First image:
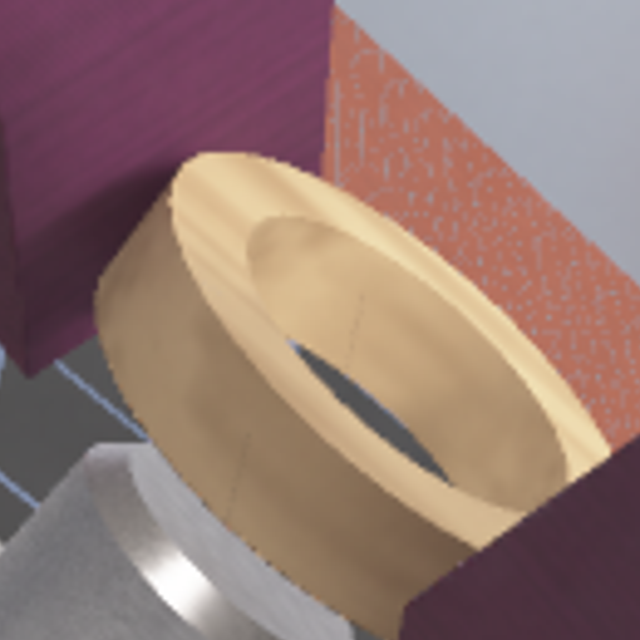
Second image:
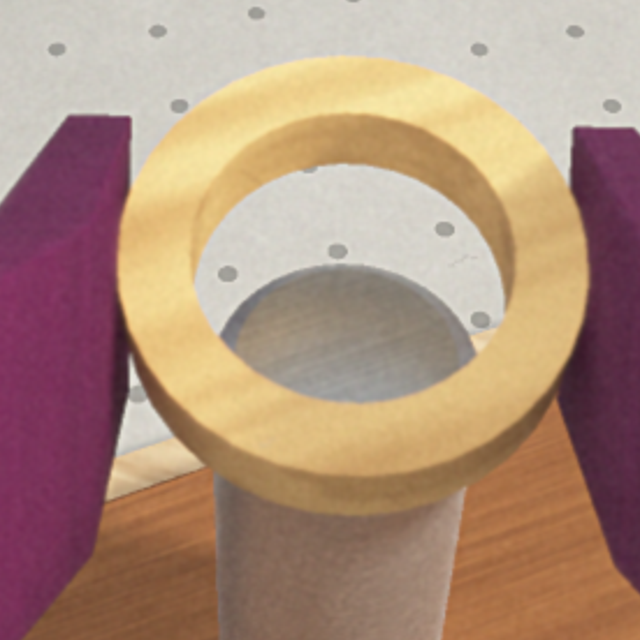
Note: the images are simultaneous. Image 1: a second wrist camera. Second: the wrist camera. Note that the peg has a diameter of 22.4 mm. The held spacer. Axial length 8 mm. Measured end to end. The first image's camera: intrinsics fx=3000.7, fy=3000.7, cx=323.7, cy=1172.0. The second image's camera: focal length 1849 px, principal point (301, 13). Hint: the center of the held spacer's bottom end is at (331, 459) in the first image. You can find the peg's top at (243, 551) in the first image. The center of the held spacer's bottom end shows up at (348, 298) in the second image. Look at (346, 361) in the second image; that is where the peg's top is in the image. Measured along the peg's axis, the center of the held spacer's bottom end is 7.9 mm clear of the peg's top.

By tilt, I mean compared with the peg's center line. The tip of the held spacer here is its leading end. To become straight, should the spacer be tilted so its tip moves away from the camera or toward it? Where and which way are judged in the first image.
It should be tilted so its tip moves toward the camera.
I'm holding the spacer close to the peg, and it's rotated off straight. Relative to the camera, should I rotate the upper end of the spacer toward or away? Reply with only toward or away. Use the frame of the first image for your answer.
away
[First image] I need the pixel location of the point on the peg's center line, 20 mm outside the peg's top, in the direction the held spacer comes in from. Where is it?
(461, 313)
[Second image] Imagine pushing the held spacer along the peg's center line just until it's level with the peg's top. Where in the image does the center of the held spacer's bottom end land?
(345, 353)
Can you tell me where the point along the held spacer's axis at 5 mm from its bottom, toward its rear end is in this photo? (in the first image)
(380, 400)
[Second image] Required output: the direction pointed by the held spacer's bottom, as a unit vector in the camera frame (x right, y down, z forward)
[-0.02, 0.57, 0.82]
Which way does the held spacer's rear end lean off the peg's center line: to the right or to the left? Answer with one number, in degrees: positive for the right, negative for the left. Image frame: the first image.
-3
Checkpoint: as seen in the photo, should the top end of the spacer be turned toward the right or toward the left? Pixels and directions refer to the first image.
right
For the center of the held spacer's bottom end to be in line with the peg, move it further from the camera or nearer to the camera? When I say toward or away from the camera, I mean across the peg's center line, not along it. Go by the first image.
Nearer
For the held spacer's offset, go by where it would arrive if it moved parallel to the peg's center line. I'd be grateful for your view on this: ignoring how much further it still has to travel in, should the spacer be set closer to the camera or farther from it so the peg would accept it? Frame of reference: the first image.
closer
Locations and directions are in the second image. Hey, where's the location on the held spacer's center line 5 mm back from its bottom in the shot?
(351, 269)
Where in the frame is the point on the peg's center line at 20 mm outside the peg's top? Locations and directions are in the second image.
(355, 213)
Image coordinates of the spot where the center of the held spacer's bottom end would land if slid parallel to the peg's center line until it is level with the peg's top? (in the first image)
(248, 550)
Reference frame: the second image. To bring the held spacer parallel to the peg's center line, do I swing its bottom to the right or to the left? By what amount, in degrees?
Right, 1°
